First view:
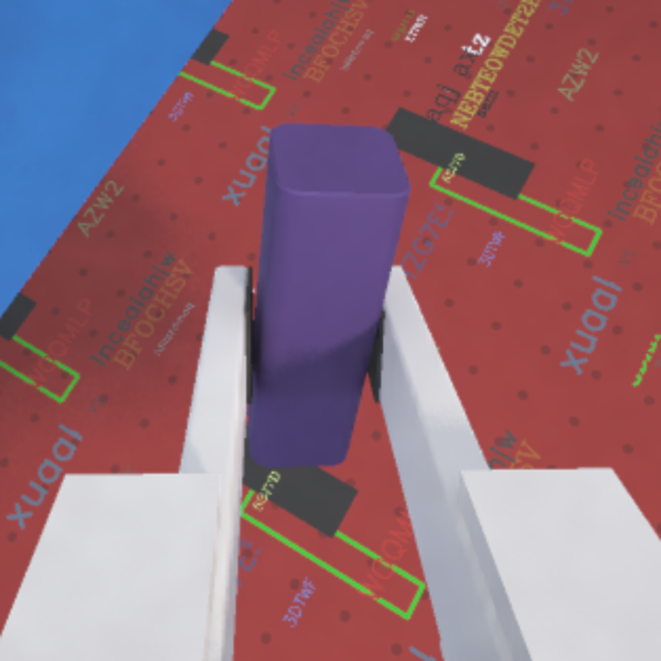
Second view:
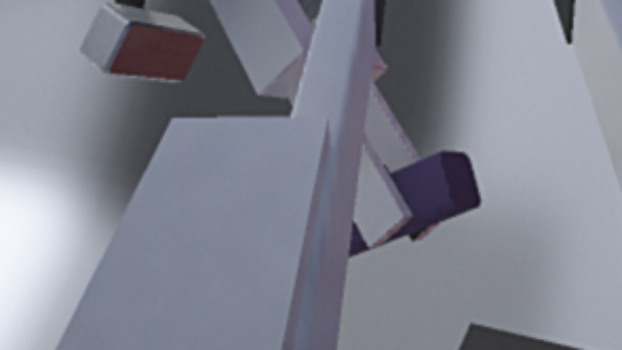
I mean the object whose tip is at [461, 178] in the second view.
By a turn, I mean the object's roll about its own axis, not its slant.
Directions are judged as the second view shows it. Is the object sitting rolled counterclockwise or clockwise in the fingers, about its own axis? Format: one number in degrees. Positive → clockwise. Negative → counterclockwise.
3

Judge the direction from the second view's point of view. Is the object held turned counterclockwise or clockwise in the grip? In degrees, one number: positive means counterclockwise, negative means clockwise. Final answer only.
-3

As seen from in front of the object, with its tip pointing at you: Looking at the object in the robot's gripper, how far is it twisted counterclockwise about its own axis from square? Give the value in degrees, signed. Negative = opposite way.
-3
